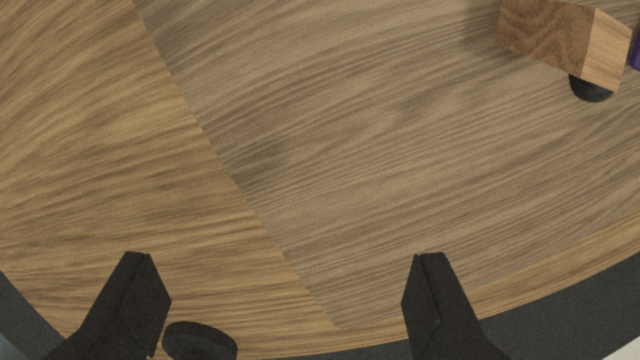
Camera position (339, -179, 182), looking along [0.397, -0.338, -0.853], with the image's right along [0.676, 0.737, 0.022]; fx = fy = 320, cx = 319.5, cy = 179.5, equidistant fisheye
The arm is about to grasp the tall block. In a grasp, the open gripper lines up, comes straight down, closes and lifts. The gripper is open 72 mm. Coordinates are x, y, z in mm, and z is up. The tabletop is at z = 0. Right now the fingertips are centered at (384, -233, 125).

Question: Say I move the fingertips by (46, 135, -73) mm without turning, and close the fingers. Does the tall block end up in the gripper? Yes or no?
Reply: Yes

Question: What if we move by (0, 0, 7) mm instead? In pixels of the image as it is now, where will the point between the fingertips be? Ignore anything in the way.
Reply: (277, 304)

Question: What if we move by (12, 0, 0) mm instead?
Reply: (308, 302)

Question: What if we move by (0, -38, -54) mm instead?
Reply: (232, 230)
